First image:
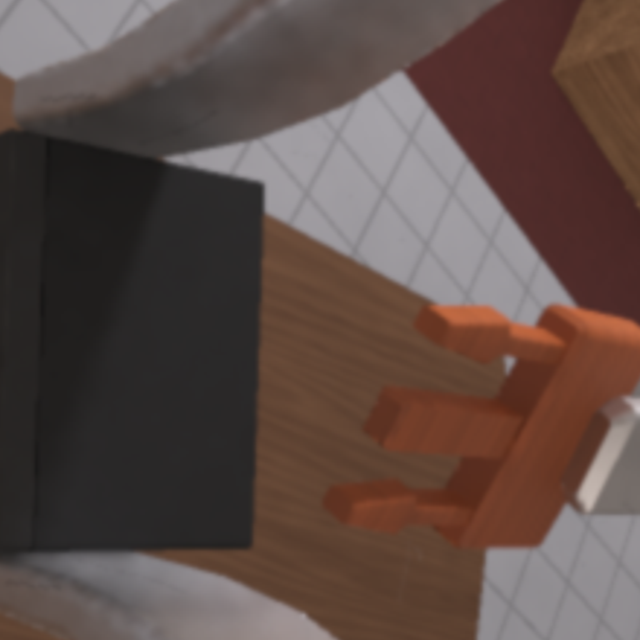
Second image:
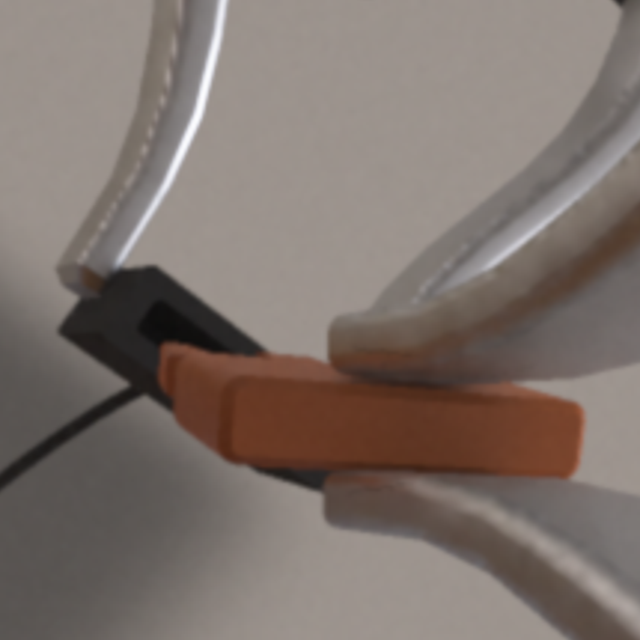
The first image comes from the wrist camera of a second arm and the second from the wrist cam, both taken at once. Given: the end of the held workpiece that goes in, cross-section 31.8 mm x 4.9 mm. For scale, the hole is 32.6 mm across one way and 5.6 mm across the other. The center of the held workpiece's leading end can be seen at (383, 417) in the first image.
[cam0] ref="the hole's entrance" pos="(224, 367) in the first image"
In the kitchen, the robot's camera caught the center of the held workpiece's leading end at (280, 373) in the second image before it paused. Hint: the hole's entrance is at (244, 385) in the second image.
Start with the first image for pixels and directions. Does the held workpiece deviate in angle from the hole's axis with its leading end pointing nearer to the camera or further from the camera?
Nearer
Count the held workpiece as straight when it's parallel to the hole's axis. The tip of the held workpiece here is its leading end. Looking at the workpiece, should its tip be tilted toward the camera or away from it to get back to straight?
away
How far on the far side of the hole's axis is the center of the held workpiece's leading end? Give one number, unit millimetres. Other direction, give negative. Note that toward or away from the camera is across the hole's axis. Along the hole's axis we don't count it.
-0.4
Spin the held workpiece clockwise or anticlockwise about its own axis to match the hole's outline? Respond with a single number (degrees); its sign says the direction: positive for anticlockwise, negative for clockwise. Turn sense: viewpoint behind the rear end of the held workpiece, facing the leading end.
-32
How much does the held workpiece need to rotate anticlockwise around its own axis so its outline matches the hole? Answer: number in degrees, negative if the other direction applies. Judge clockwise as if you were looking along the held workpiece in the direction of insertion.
-32
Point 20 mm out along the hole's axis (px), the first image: (358, 379)
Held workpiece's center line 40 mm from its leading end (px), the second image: (398, 424)
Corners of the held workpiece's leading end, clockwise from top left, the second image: (161, 343), (393, 363), (389, 401), (158, 384)
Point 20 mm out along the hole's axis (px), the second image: (295, 392)
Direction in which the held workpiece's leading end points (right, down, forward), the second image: [-0.46, -0.22, 0.86]
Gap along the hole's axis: 24.2 mm
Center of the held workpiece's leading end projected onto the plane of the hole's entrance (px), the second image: (219, 366)
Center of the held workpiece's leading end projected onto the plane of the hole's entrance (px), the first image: (223, 405)
